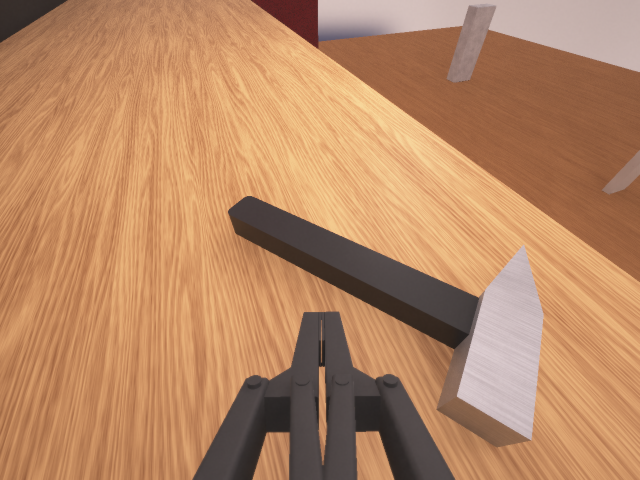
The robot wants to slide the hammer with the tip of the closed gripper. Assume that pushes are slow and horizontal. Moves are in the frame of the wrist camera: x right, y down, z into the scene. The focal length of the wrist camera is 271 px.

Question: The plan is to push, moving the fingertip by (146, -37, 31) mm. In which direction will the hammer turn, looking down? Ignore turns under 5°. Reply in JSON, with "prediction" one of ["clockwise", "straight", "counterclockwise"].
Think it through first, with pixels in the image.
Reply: The push goes from (321, 323) to (554, 249).
In the image, it goes mostly right.
The center of mass is at (475, 330). Projected to the push's height, it's at (482, 323).
The push's line passes above the center of mass.
Pushing right, above the center of mass, turns it clockwise.
Answer: {"prediction": "clockwise"}

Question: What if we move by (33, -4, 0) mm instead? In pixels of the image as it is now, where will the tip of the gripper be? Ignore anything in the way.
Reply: (385, 314)

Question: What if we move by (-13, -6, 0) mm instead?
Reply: (296, 312)
